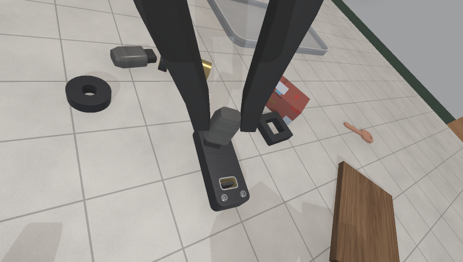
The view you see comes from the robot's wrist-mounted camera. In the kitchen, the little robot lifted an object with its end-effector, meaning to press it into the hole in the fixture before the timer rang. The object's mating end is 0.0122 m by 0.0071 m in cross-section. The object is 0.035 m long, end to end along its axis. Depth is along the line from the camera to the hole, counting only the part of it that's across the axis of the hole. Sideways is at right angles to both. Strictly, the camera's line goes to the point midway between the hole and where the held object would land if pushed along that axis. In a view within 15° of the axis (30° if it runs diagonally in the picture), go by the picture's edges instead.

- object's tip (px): (211, 143)
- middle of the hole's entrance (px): (228, 183)
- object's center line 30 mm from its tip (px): (227, 118)
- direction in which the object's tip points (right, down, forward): [-0.39, 0.54, 0.75]
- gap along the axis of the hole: 10.0 mm
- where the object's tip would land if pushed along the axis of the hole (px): (207, 149)

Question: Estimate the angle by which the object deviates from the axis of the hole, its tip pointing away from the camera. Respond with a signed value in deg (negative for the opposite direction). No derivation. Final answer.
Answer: 1.5

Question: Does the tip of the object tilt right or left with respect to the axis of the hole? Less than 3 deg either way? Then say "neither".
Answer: neither

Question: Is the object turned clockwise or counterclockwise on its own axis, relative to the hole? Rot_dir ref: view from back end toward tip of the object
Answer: clockwise

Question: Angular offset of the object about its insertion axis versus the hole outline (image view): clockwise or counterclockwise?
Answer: clockwise

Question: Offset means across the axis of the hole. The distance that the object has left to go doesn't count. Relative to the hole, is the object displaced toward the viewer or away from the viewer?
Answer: Away from the viewer

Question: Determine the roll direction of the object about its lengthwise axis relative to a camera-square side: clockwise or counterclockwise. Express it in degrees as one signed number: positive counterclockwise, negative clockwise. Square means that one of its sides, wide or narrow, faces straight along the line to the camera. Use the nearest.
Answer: 24.9
